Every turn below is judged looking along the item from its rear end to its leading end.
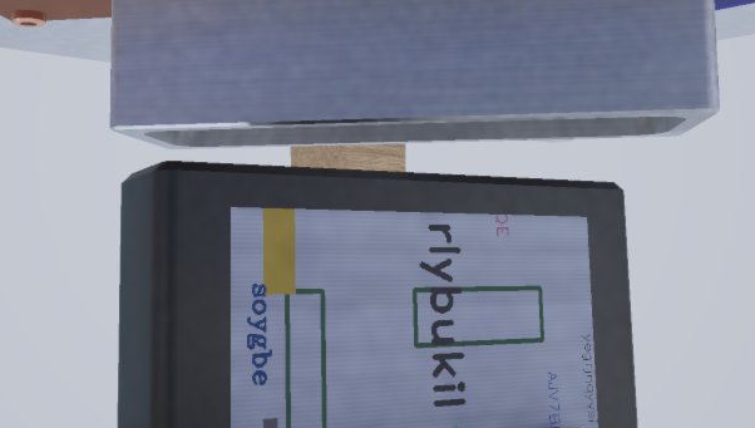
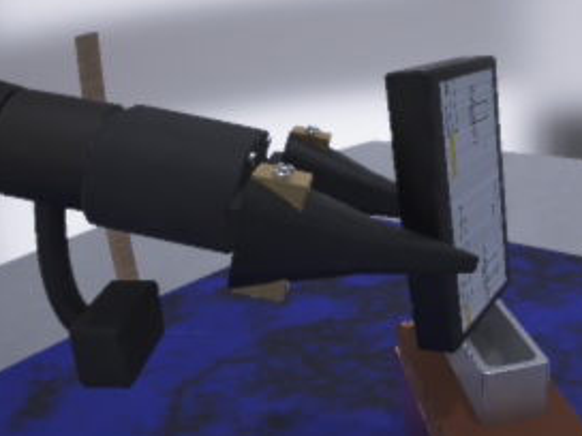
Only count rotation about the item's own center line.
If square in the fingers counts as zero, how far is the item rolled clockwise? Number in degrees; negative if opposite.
28

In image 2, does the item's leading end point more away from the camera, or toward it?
away
